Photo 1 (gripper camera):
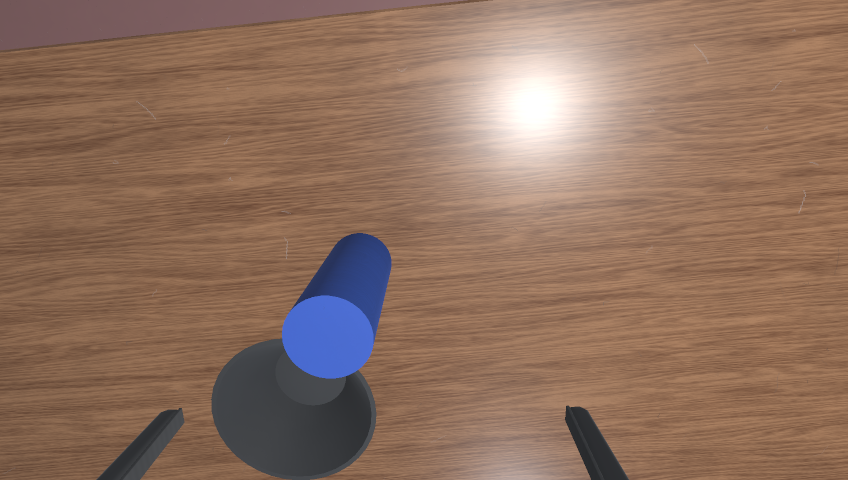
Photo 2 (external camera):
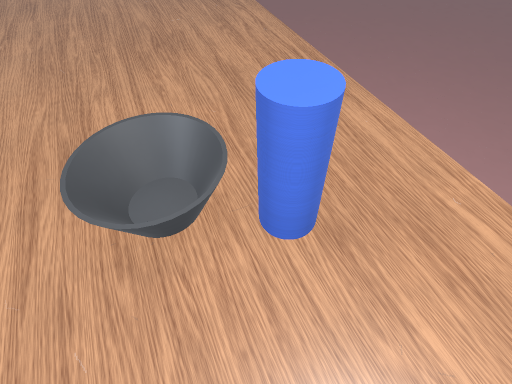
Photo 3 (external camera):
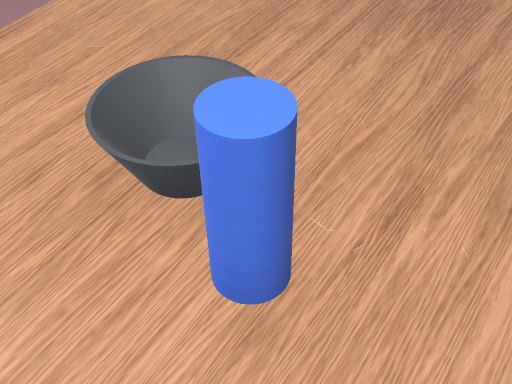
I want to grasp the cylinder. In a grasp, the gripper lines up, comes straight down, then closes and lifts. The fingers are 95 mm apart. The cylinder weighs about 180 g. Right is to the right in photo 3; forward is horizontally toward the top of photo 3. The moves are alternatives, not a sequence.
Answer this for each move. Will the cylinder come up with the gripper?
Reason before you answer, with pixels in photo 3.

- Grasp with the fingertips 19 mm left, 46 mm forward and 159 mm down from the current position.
Open fingertips: [154, 249] and [280, 141]
Their height above the table: 73 mm
Way in: clear.
The fingers overlap it by 46 mm from their tips.
Width at the pads: 49 mm
Once gripped, the pads press on it about 10° from head-on.
Weight: about 180 g
Center of mass: [248, 199], 5 mm horizontally from the middle of where it's gripped
The pads can hold that.
Answer: Yes

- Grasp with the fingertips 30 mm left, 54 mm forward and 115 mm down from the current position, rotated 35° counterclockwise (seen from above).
Open fingertips: [177, 182] and [206, 54]
Their height above the table: 117 mm
Way in: clear.
The fingers overlap it by 3 mm from their tips.
They meet a corner or a slope.
That's too steep for friction to hold.
Answer: No
